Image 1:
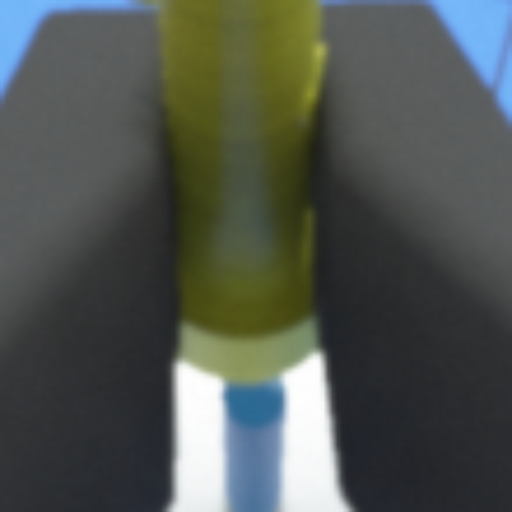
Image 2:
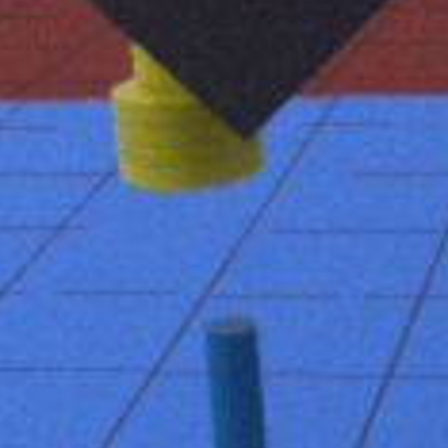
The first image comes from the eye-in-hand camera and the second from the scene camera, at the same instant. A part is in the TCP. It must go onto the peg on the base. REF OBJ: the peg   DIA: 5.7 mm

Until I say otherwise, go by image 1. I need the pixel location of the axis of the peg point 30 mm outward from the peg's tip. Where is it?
(255, 255)
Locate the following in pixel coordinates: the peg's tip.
(254, 394)
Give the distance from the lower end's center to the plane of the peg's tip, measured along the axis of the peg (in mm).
17.5 mm
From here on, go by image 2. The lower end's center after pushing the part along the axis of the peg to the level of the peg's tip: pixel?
(206, 329)
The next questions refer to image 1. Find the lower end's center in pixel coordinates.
(244, 285)
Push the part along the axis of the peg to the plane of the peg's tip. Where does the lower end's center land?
(244, 363)
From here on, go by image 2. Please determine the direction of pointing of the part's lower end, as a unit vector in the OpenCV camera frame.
[0.12, 0.98, 0.15]
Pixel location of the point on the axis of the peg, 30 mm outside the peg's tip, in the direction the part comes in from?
(206, 50)
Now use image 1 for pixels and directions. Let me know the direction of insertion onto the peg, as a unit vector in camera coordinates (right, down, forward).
[0.02, 0.51, 0.86]
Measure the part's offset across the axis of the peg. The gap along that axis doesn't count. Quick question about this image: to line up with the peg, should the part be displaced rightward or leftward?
It should be displaced rightward.
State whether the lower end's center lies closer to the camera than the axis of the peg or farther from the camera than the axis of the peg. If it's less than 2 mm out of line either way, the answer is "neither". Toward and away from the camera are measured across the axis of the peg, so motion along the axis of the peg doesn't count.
Farther
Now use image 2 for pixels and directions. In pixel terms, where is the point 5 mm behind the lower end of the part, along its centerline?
(187, 124)
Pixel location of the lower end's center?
(192, 170)
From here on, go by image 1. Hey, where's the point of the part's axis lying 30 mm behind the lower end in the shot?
(242, 92)
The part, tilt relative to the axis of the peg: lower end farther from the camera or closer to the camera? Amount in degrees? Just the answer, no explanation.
Closer, 1°
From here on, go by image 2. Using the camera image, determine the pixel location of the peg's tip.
(230, 325)
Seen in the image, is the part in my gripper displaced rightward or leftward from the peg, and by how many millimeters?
Leftward, 2.6 mm
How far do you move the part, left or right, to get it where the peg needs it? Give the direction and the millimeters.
2.6 mm right
